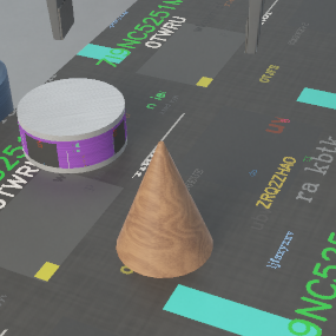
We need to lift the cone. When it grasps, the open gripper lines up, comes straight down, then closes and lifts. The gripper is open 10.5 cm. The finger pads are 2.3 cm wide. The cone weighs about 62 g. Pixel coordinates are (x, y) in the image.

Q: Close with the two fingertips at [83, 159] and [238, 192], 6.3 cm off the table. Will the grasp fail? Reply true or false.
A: false
